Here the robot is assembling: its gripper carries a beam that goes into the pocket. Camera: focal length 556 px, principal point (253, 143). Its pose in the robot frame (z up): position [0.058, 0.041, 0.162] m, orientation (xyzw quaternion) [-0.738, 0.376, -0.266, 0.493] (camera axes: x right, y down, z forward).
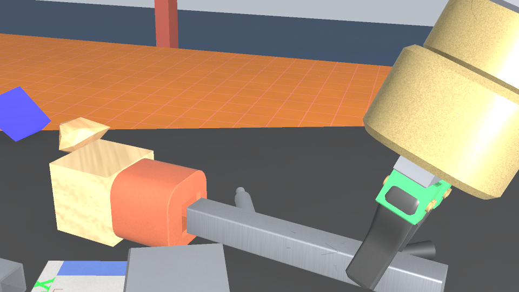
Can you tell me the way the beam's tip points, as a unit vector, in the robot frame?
[-0.13, 0.99, 0.00]

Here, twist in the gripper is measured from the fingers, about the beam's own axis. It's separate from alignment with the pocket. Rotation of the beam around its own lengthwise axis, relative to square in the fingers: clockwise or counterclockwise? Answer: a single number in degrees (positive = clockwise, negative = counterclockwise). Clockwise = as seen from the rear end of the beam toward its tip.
-17

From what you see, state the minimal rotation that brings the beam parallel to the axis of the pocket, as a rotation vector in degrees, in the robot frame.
[0, 0, 3]

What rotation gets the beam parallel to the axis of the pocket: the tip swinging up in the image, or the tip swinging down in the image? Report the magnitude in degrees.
1 deg down

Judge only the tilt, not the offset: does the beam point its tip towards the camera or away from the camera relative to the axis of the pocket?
Away

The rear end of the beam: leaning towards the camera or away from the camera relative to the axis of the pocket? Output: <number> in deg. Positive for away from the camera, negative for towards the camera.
-2

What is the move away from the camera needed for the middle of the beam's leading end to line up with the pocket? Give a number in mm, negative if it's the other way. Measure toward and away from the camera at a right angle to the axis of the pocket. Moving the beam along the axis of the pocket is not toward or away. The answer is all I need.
0

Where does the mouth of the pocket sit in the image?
(191, 214)

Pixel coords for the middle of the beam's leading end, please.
(194, 215)

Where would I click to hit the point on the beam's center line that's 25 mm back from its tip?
(235, 227)

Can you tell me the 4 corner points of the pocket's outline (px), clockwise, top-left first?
(183, 207), (199, 194), (199, 220), (184, 234)

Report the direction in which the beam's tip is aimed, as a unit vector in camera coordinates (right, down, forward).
[-0.88, -0.19, 0.43]

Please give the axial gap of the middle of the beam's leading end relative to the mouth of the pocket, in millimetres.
2

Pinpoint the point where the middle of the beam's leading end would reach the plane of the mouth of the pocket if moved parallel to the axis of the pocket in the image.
(191, 214)

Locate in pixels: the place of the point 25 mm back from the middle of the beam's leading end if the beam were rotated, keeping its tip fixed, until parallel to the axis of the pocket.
(237, 226)

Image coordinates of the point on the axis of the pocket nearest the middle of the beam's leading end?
(194, 214)
